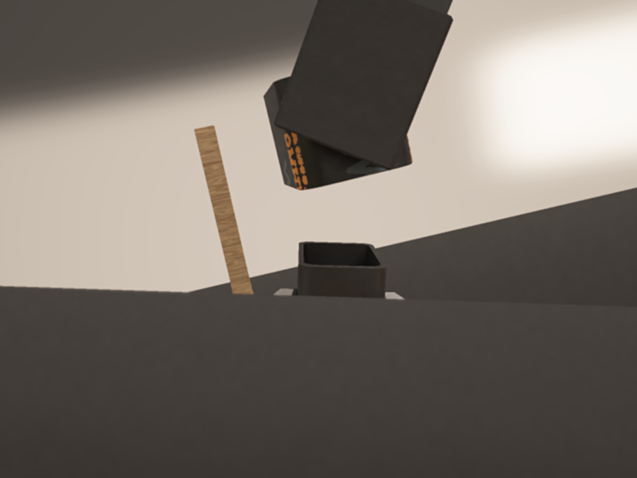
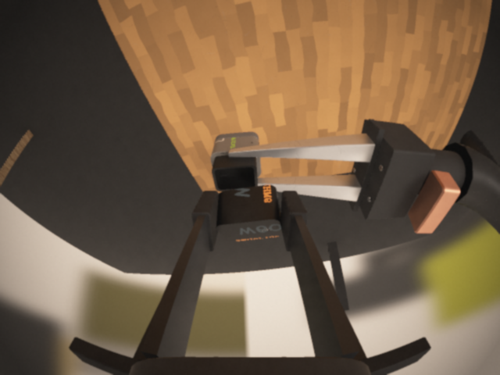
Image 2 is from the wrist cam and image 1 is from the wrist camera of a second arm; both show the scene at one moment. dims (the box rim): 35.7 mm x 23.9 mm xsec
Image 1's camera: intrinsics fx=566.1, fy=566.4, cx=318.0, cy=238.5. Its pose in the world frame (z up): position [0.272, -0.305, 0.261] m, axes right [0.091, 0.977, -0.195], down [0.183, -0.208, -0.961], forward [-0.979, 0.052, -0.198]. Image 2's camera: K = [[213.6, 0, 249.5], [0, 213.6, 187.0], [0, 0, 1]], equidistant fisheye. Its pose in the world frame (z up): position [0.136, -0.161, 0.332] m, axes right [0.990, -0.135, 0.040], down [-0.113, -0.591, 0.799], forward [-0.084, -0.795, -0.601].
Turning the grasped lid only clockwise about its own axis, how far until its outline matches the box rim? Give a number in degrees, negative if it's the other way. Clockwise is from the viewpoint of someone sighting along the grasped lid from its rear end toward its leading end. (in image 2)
8
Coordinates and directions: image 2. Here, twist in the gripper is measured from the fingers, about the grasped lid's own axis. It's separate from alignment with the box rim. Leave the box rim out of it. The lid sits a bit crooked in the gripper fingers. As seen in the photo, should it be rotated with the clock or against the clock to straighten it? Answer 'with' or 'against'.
with
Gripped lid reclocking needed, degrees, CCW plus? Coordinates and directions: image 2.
-13°
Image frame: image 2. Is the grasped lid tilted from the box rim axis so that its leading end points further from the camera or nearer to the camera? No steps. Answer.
Nearer
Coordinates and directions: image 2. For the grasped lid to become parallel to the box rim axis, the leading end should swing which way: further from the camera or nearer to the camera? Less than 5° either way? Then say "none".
Further
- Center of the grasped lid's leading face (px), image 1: (343, 175)
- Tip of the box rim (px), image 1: (339, 253)
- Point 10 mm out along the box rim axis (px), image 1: (340, 219)
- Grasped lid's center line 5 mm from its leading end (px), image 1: (338, 156)
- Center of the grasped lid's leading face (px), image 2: (249, 198)
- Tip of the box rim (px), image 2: (235, 178)
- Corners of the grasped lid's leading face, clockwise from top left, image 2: (215, 191), (275, 183), (279, 205), (228, 211)
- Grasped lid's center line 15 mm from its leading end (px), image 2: (250, 217)
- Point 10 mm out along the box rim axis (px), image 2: (234, 186)
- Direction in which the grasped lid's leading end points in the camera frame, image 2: [-0.02, -0.82, 0.58]
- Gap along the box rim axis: 23.8 mm
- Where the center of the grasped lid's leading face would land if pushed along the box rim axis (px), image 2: (249, 178)
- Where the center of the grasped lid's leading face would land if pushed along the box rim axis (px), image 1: (339, 262)
